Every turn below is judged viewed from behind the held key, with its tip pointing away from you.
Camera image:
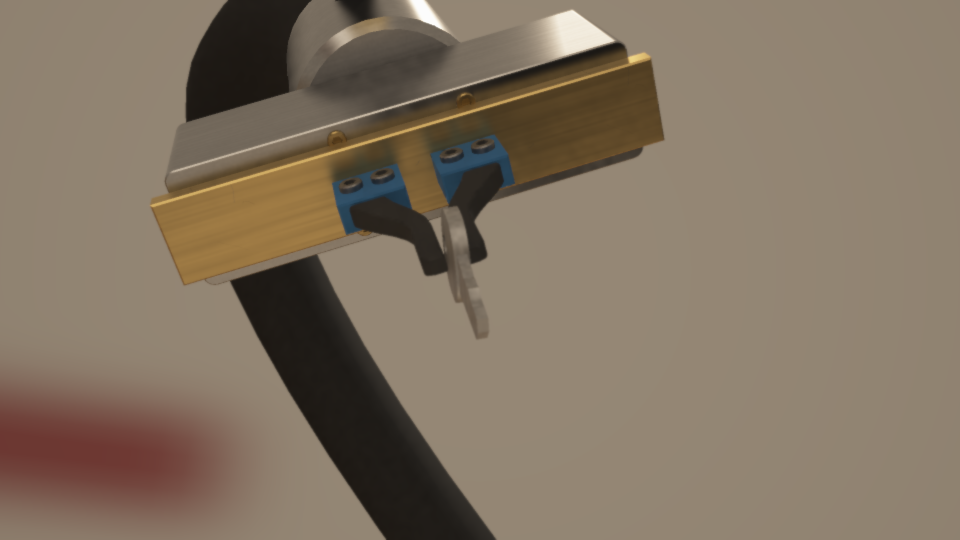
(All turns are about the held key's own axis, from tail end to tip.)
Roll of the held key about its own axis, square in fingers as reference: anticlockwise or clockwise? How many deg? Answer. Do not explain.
Anticlockwise, 9°
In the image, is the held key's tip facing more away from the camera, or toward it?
Toward
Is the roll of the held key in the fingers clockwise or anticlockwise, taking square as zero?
Anticlockwise
